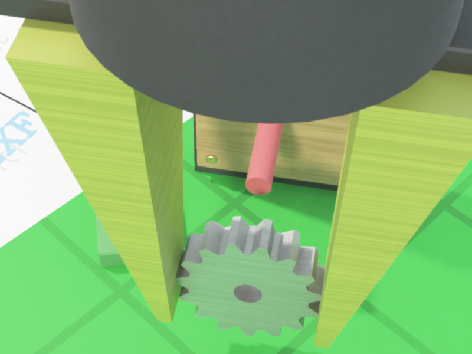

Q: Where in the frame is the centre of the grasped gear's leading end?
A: (253, 265)
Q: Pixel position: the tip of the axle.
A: (258, 186)
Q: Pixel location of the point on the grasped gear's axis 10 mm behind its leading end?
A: (248, 292)
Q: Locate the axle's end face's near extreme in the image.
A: (259, 177)
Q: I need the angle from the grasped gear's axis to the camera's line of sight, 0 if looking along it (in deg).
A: 51.4°
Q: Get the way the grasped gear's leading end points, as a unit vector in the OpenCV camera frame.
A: [0.16, -0.70, 0.70]
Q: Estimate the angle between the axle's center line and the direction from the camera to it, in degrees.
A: 49.8°
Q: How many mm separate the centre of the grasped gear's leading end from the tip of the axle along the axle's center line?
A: 23.4 mm
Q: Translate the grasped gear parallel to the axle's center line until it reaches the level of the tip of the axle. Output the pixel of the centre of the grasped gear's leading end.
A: (264, 205)
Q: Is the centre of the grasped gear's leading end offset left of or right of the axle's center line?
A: right
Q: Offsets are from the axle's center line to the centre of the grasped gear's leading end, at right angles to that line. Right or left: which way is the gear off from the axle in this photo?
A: It's off to the right.
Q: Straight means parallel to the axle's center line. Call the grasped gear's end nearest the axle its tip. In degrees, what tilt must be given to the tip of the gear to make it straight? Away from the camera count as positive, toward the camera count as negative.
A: -3.8°
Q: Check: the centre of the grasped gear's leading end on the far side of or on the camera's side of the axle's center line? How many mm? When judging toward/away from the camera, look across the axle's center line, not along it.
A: far side, 8.5 mm
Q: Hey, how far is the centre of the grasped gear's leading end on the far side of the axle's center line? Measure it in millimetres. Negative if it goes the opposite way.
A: 8.5
